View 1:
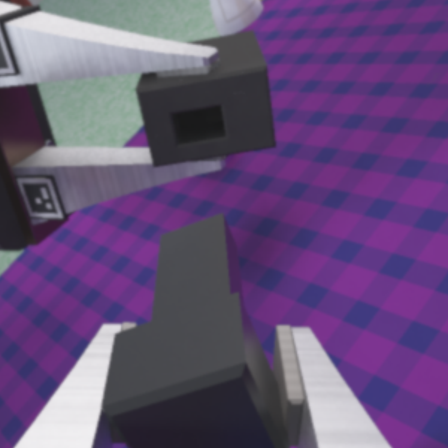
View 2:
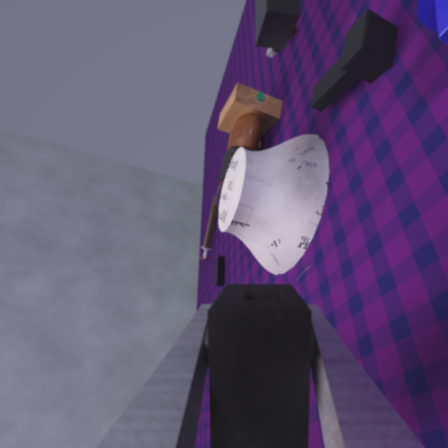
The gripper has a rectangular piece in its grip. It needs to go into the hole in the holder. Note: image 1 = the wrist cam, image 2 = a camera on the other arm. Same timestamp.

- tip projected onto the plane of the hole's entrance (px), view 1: (201, 135)

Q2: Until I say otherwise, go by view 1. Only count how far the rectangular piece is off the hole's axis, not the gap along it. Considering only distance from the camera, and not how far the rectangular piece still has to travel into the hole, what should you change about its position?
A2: Move it closer to the camera

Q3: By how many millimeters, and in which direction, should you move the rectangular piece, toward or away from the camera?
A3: 2.7 mm toward the camera
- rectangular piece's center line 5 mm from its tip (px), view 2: (276, 9)
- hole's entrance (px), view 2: (264, 294)
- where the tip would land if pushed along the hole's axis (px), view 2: (274, 294)
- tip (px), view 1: (199, 240)
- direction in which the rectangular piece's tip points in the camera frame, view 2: [0.00, 0.99, 0.13]

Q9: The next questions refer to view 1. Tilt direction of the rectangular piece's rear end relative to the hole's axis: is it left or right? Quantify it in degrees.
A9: right, 1°
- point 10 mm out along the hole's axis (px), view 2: (264, 258)
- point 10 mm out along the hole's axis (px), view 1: (198, 137)
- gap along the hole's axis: 65.4 mm
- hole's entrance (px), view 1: (199, 126)
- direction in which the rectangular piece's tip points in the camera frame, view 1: [-0.01, -0.53, 0.85]
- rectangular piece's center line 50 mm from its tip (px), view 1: (200, 425)
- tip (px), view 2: (276, 32)

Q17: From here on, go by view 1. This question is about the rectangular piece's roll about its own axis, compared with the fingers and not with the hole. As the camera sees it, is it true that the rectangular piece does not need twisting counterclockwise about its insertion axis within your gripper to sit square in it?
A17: Yes

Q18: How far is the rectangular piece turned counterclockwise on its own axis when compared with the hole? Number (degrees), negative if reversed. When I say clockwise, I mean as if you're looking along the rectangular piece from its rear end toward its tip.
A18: 11

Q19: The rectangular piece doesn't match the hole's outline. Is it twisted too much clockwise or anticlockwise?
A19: anticlockwise
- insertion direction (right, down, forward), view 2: [0.00, 0.99, 0.14]
